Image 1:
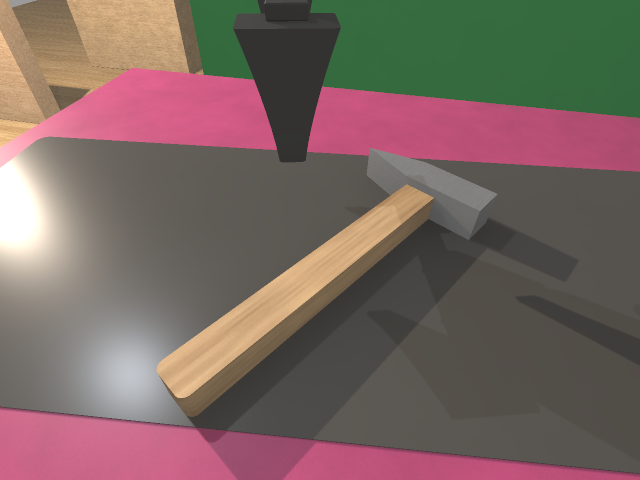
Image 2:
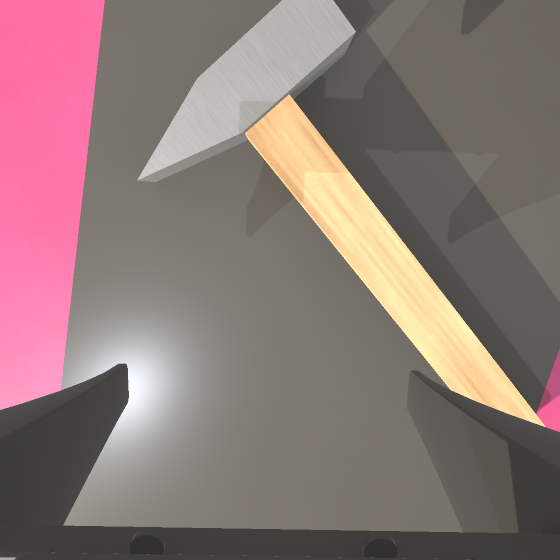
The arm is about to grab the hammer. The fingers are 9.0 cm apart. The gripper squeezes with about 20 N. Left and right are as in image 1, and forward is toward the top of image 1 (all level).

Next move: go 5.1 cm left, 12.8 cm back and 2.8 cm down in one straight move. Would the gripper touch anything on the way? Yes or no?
No
